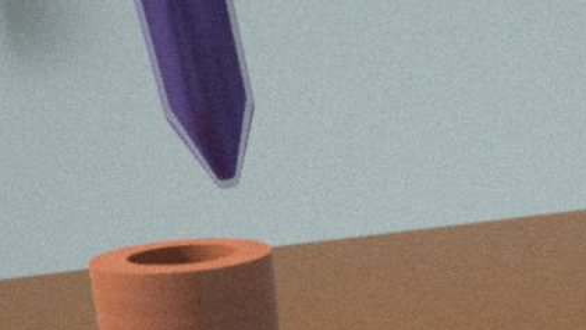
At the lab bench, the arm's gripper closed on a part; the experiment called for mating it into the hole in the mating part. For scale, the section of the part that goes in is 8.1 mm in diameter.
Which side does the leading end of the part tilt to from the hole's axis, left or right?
right

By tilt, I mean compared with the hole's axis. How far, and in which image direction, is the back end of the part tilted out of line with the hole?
7° to the left

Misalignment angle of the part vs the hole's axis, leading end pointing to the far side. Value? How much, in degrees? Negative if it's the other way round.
13

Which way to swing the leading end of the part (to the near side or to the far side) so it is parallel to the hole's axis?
near side

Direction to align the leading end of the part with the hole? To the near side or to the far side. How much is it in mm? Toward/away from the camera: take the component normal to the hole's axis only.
near side, 7 mm

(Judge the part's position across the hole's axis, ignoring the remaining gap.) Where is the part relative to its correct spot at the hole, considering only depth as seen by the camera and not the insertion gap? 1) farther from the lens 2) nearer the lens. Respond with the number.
1

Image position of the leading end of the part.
[228, 184]

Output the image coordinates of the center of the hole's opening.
[182, 254]

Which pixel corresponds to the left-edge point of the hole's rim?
[126, 258]

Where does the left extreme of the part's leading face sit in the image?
[217, 186]

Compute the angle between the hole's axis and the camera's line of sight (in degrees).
79 degrees

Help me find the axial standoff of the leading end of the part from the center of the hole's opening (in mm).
5 mm

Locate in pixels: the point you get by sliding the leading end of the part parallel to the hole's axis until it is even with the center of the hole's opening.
[234, 236]

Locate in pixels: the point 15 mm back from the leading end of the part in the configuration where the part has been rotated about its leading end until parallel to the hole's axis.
[209, 19]
